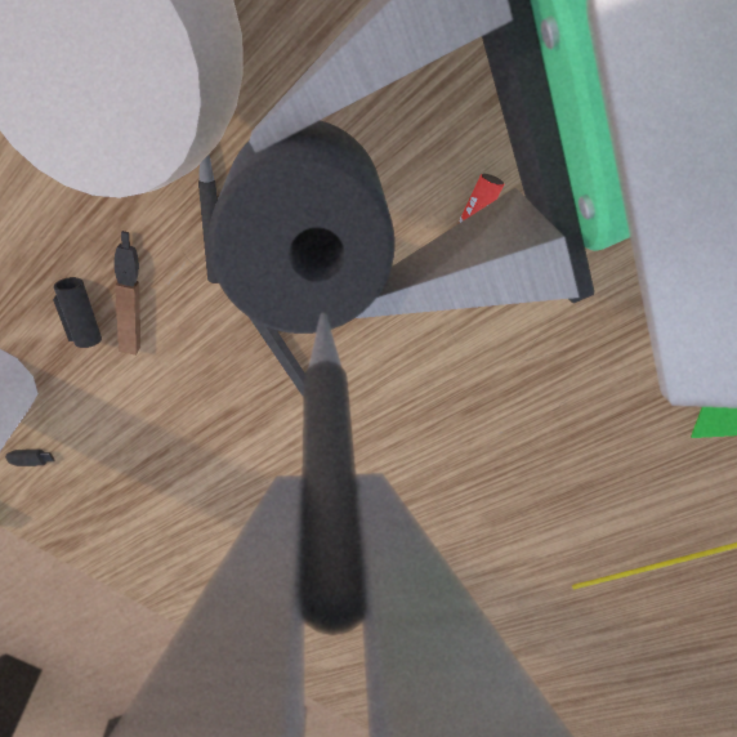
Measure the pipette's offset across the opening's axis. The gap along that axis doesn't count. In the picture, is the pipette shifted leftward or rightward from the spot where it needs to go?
It's shifted rightward.
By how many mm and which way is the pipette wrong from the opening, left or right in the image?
1.2 mm right
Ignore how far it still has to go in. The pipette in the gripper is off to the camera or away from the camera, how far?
Away from the camera, 2.8 mm.
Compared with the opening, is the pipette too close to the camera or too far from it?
Too far
